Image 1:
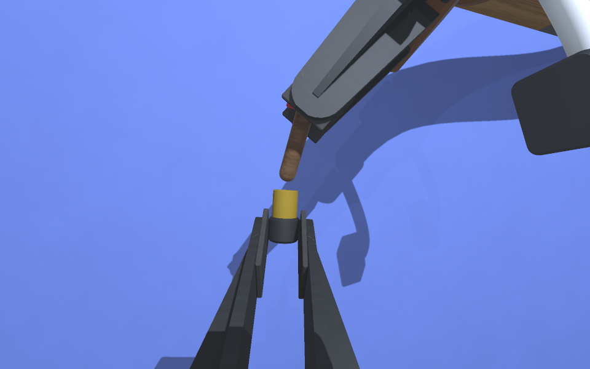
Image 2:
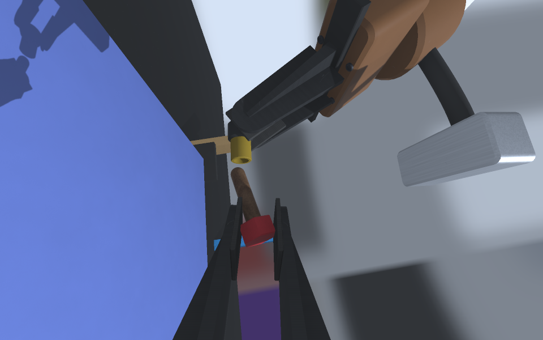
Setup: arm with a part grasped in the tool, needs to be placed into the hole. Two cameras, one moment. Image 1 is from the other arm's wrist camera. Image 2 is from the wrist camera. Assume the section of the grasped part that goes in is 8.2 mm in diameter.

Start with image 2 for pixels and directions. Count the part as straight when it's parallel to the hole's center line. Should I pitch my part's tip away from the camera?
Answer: No.
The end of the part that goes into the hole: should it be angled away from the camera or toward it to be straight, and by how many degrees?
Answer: Toward the camera, 14°
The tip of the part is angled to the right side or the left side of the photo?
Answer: It is angled to the left side.
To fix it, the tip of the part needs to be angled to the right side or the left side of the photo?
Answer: It needs to be angled to the right side.
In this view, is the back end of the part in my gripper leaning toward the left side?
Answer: No
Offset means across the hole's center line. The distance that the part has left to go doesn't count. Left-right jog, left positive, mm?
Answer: -3.2 mm
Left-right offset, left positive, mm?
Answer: 3.2 mm
